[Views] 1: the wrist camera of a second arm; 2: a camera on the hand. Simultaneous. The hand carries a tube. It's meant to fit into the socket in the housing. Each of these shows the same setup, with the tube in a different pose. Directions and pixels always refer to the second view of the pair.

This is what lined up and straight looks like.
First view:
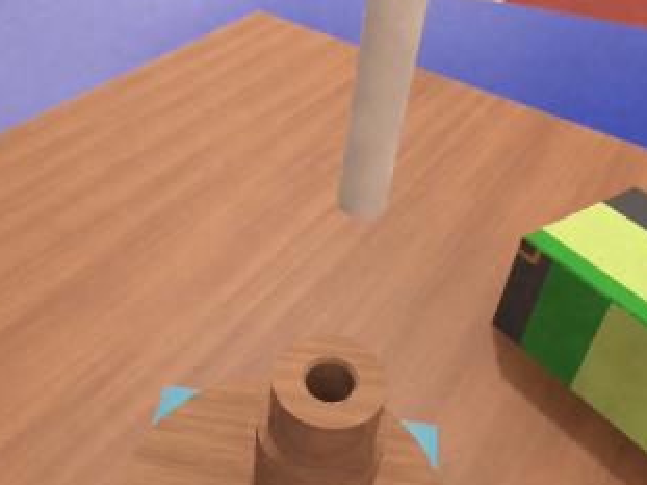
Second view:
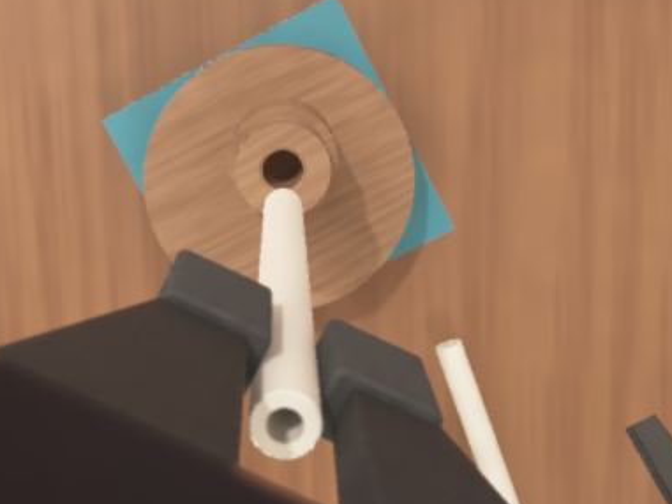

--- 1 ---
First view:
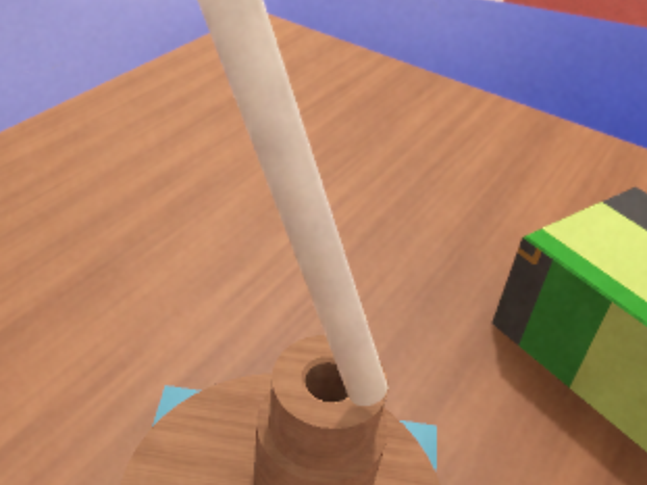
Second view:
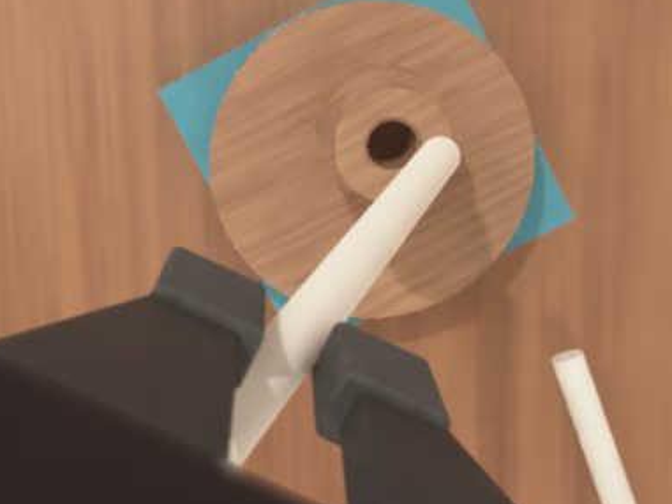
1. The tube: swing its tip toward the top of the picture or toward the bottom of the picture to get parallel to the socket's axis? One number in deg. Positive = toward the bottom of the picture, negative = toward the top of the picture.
8.2
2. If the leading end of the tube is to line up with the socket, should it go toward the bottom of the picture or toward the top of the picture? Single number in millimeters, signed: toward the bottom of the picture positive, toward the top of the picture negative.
-0.8
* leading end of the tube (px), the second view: [440, 155]
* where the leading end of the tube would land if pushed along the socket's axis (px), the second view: [437, 151]
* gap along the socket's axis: 4.1 mm

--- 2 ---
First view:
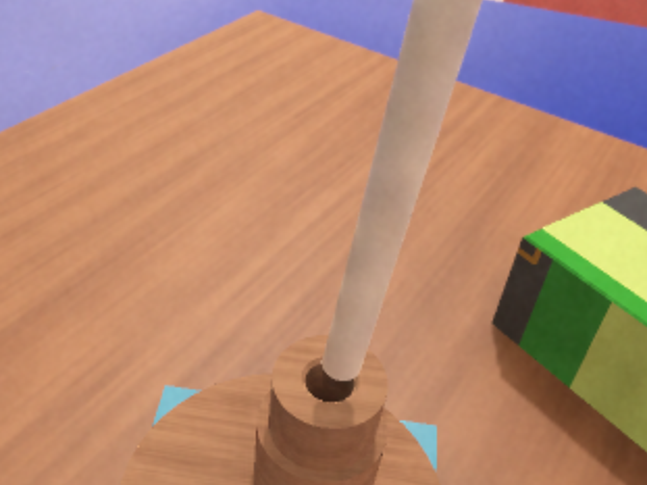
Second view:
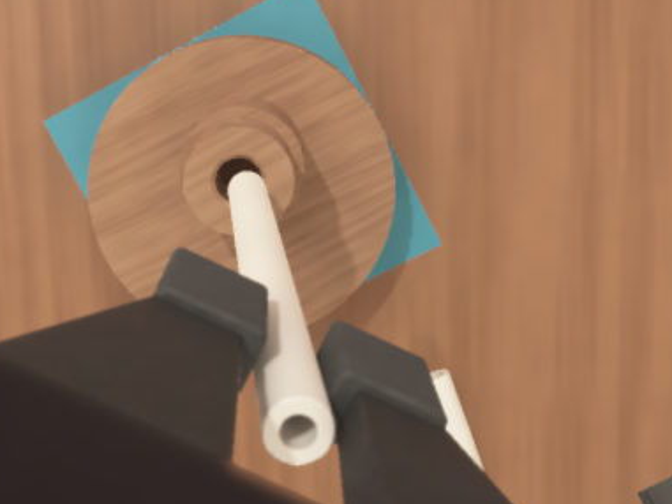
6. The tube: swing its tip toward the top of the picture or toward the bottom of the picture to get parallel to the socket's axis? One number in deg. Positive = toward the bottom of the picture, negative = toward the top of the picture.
1.8
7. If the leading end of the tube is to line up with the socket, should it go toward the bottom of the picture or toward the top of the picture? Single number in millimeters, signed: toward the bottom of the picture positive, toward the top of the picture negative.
-0.3
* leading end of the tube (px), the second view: [247, 189]
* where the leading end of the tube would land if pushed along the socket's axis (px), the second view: [248, 183]
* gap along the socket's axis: 5.7 mm

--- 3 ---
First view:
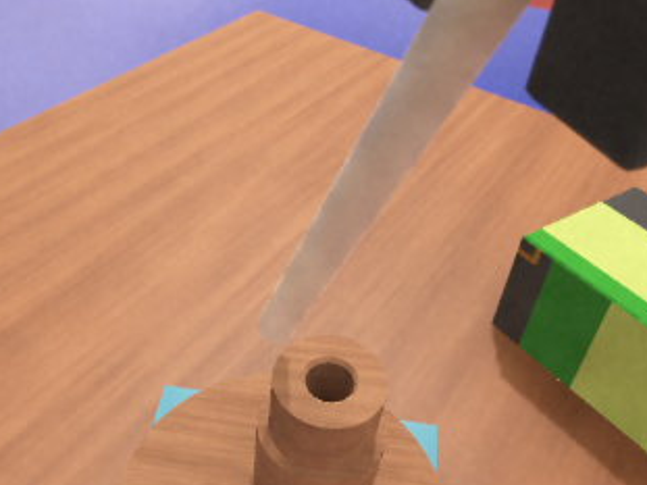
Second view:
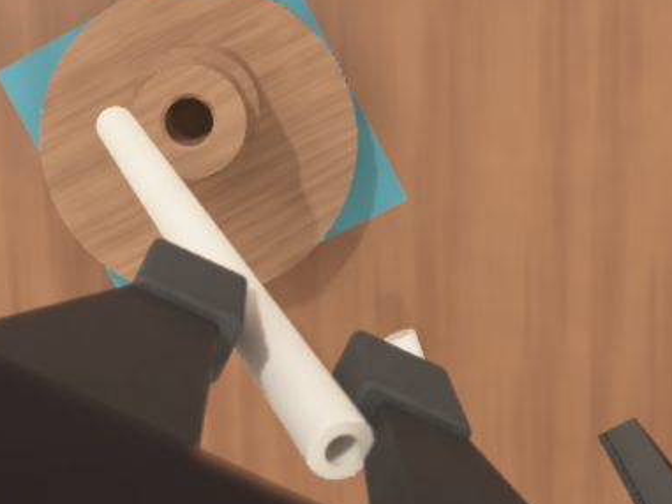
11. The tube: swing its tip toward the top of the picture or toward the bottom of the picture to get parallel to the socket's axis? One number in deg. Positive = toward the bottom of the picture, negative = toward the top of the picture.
10.4
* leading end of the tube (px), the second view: [115, 125]
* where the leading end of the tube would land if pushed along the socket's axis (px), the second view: [119, 121]
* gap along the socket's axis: 4.7 mm
